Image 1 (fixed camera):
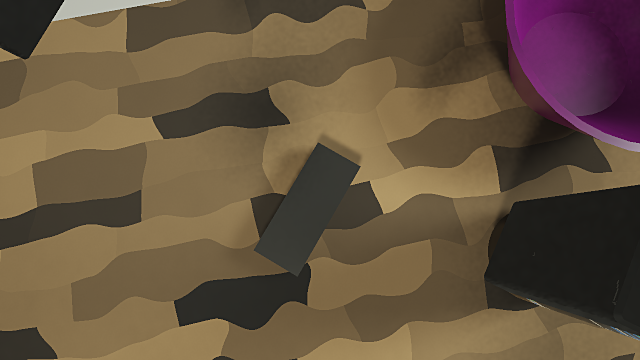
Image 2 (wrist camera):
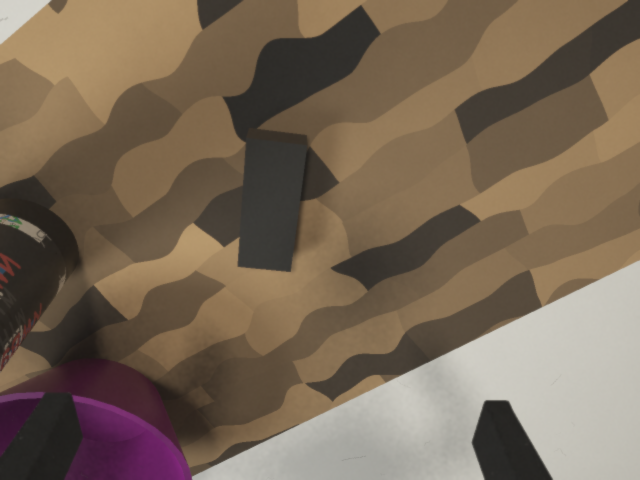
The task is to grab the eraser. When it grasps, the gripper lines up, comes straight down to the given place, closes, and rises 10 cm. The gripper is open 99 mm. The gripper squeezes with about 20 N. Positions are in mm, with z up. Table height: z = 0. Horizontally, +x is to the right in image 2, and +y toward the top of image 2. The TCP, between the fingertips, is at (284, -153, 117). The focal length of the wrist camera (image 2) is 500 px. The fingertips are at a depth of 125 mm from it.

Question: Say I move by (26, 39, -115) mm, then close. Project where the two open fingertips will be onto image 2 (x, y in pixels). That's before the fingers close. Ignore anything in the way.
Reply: (229, 120) and (469, 132)

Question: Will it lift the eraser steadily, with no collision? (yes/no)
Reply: no

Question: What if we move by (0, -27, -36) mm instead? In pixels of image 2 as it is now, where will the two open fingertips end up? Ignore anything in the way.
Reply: (139, 387) and (433, 392)

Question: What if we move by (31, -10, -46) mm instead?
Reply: (231, 325) and (519, 332)
